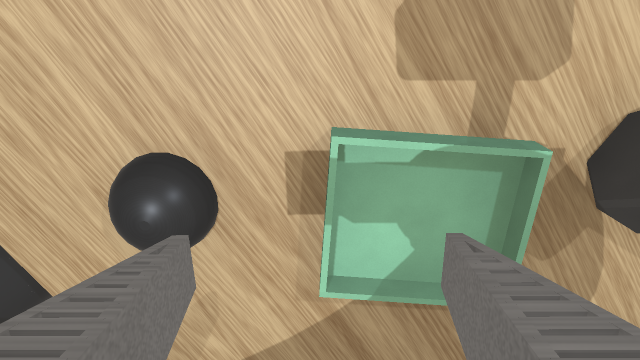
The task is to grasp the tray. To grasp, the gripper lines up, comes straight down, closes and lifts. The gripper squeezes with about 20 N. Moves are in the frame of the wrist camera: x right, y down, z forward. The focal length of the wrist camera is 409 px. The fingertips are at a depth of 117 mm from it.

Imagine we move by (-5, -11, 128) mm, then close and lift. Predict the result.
It's held firmly, and lifts cleanly.
